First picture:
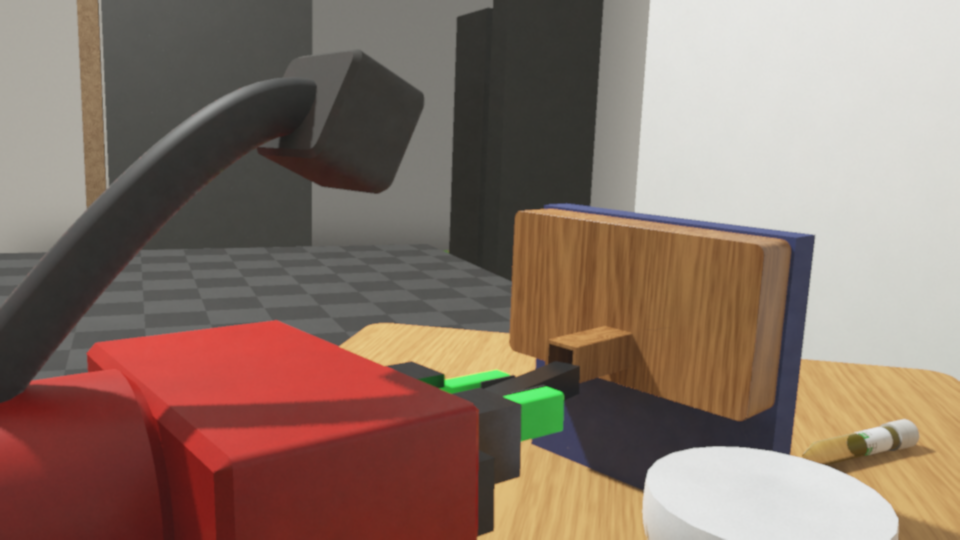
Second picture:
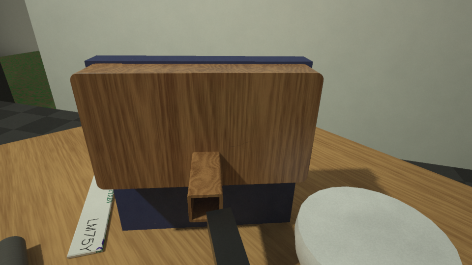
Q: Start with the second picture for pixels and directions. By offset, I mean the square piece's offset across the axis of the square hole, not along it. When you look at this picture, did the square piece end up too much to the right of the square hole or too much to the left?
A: right

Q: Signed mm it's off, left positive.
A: -5.5 mm

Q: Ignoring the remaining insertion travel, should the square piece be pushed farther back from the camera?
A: No.

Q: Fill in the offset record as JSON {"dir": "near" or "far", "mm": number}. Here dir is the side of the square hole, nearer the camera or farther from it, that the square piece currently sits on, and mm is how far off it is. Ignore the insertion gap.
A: {"dir": "far", "mm": 3.8}

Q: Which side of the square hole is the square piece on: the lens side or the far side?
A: the far side

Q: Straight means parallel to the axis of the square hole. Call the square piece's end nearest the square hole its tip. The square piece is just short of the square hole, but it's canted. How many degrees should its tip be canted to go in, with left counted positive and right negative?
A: -9°

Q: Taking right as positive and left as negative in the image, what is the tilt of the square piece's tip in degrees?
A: -9°
